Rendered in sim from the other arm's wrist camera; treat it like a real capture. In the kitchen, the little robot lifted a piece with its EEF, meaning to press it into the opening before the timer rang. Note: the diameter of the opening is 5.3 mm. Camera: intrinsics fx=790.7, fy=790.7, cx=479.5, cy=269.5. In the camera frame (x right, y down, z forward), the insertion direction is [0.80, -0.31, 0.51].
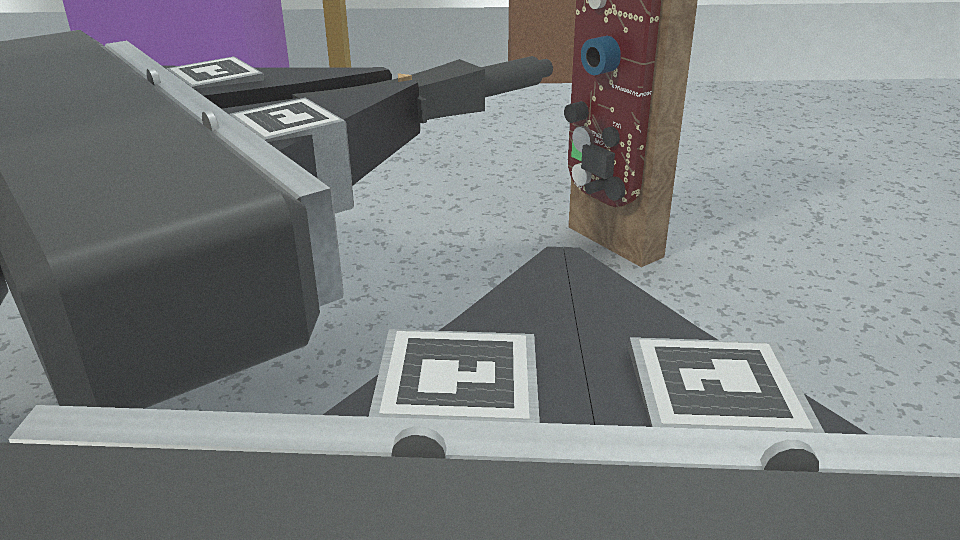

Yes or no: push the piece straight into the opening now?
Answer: Yes. It's lined up and straight, so push it straight in.
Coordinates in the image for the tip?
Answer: [547, 67]
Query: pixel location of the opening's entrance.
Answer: [592, 57]
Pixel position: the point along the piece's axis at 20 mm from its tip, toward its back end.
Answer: [487, 81]
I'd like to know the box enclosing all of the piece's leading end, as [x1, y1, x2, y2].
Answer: [541, 58, 553, 76]
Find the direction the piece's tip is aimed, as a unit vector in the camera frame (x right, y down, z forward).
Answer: [0.80, -0.31, 0.51]
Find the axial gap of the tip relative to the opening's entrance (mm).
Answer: 16.3
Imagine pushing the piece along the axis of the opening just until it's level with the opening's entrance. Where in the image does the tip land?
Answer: [592, 57]
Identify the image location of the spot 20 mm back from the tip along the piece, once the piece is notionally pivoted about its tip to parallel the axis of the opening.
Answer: [487, 81]
